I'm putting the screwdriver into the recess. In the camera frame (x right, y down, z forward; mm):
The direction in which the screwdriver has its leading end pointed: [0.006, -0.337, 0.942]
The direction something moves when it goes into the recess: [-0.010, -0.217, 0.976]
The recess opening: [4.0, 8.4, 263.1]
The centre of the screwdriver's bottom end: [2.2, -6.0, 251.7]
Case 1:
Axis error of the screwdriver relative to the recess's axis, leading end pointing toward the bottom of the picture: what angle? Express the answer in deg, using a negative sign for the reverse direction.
-7
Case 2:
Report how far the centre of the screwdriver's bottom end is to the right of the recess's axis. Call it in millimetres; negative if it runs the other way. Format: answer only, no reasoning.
-2
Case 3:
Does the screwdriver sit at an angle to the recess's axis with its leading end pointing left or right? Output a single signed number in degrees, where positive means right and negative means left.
1
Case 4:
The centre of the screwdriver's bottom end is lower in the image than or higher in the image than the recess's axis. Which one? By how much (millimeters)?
Higher, 17 mm
